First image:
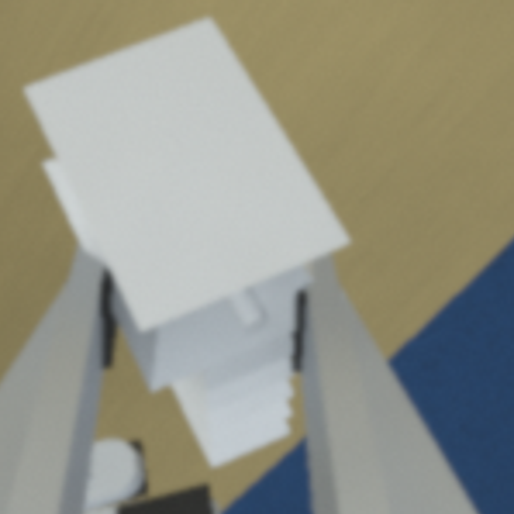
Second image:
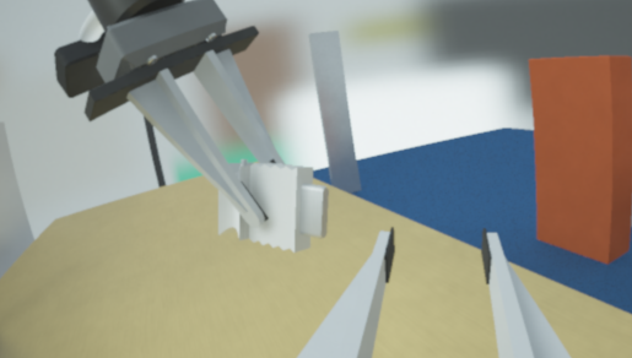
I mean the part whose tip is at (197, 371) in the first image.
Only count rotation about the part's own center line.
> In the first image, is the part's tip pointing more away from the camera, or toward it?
Away

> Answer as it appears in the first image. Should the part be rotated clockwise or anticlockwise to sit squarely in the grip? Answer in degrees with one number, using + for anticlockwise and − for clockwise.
-25
